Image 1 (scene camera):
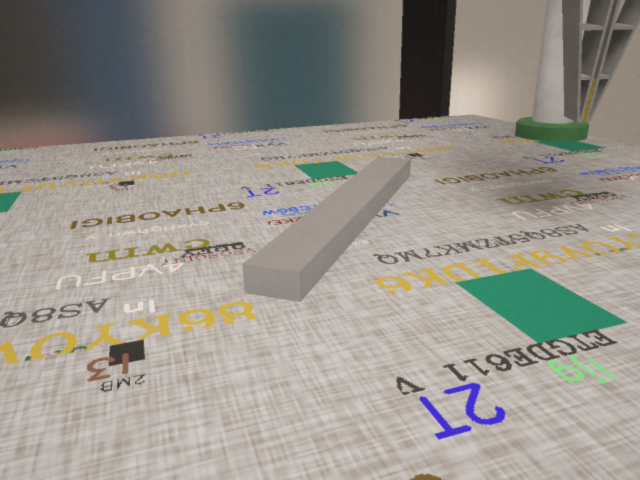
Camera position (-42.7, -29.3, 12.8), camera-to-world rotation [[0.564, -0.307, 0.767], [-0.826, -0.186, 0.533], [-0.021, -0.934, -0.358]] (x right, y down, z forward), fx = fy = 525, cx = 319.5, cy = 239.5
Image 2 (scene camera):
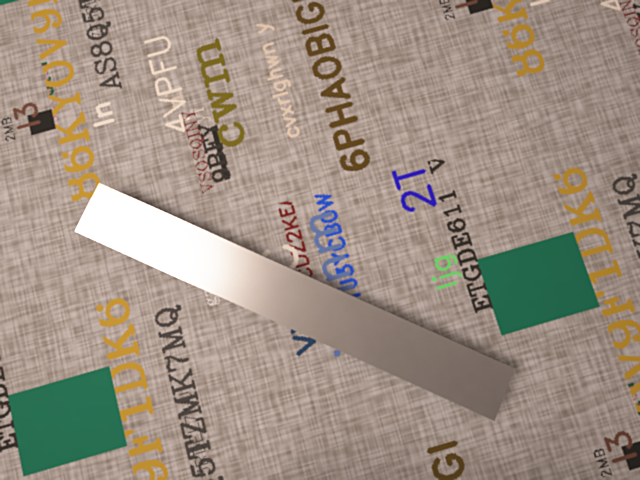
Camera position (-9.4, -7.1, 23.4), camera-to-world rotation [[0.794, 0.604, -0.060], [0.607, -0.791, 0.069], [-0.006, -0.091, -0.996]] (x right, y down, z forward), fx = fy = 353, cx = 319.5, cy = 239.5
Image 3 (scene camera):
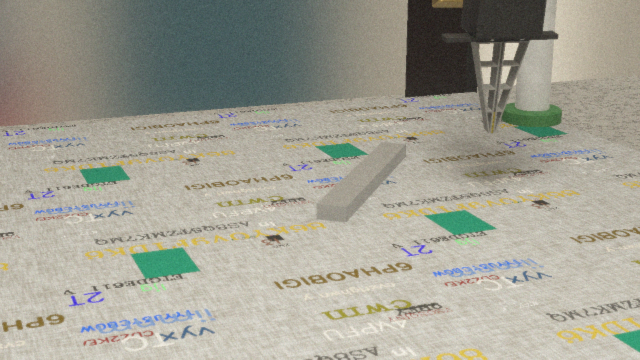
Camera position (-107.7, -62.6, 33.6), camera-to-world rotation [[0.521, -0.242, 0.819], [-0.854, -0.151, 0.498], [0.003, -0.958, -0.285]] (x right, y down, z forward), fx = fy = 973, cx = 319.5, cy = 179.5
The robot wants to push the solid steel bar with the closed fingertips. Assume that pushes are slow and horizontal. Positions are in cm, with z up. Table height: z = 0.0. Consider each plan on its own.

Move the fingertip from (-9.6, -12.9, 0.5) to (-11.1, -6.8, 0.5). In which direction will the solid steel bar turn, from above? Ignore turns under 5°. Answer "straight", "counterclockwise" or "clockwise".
clockwise

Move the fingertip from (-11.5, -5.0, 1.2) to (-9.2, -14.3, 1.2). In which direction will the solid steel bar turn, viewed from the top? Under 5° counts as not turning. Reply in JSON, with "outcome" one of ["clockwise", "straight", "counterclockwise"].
{"outcome": "counterclockwise"}

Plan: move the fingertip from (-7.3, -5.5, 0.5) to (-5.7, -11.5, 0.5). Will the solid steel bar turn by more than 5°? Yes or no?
Yes

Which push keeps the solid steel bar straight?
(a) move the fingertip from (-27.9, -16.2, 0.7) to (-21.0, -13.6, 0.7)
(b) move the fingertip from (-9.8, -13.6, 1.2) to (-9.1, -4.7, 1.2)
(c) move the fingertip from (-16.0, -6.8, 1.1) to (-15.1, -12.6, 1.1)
(a)

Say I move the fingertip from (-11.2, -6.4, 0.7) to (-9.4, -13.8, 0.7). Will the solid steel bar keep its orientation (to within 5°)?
No.

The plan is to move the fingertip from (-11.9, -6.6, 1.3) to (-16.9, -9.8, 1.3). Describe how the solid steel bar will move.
It slides along with almost no turn.

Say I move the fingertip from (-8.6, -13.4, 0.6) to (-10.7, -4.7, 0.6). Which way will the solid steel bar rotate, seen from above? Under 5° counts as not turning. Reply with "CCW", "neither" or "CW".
CCW

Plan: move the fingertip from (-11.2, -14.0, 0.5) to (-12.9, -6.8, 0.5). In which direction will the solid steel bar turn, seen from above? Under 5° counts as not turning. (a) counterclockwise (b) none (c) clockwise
c
